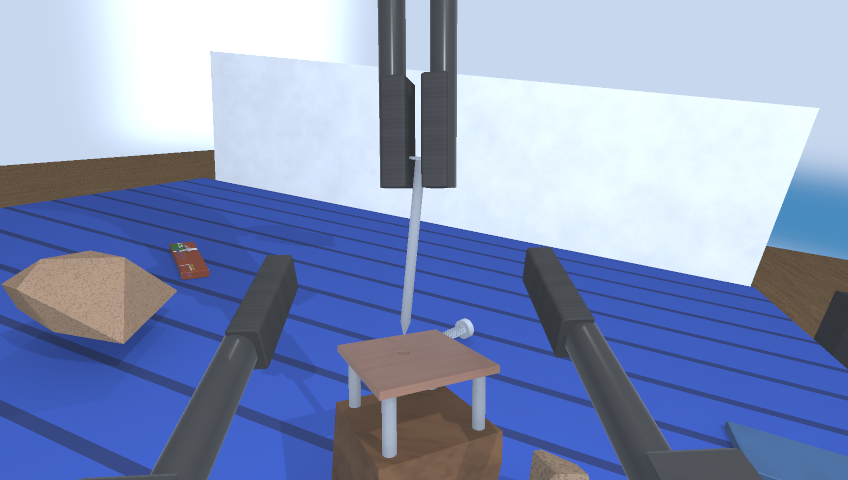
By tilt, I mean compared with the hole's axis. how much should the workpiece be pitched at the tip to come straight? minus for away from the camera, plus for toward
+8°

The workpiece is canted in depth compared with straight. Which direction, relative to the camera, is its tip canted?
Away from the camera

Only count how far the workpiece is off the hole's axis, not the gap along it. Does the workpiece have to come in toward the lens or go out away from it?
in

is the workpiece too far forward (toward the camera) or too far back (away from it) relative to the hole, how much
too far back, 7 mm

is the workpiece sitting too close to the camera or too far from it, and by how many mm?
too far from the camera, 7 mm

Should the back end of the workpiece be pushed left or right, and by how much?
Left, 5°

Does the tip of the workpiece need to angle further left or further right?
Further right

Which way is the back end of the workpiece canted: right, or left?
It's canted right.
